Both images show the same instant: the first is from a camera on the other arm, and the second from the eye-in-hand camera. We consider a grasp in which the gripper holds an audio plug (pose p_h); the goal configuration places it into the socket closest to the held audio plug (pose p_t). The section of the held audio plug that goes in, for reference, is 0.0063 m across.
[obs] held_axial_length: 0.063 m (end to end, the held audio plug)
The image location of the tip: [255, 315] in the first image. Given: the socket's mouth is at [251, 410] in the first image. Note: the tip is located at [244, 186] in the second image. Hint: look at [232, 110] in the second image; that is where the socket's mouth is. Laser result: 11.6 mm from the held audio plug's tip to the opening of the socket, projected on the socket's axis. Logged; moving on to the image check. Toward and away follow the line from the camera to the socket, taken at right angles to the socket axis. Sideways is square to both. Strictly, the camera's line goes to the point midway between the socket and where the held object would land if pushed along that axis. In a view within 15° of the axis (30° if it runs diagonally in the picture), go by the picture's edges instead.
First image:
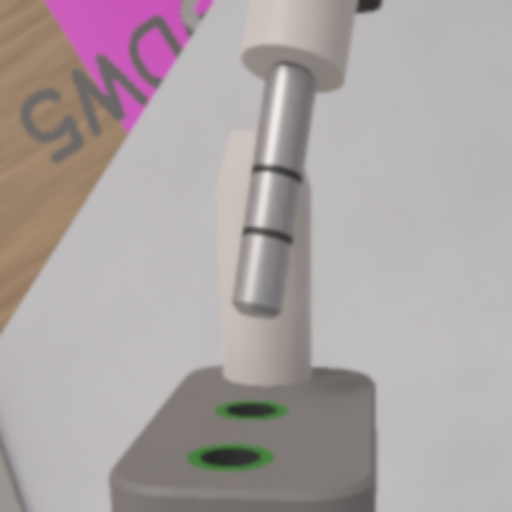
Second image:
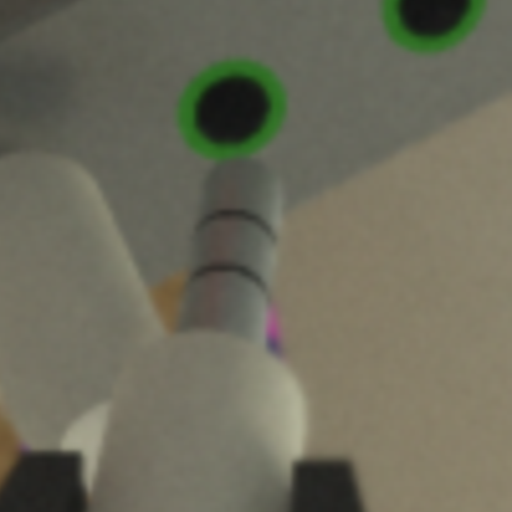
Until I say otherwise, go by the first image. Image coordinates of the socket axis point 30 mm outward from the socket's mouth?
[245, 155]
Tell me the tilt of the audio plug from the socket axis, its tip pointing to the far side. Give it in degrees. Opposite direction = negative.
-18
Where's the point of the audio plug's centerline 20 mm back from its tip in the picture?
[280, 152]
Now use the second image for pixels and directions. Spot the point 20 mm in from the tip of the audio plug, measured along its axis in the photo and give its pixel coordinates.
[221, 327]
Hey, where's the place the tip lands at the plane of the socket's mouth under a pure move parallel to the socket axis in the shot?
[205, 119]
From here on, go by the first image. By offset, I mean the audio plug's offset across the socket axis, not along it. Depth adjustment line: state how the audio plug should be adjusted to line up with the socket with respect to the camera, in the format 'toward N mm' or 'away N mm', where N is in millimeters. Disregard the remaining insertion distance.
toward 2.2 mm
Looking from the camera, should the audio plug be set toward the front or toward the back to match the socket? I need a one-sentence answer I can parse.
It should be set toward the front.
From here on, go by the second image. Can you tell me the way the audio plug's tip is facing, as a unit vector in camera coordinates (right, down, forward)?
[-0.01, -0.57, 0.82]
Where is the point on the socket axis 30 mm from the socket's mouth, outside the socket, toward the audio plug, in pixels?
[345, 297]
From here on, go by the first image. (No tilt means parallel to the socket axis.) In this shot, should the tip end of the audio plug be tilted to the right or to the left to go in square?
It should be tilted to the right.
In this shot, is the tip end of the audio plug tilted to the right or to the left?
It's tilted to the left.
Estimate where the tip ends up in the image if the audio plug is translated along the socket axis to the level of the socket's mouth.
[257, 405]
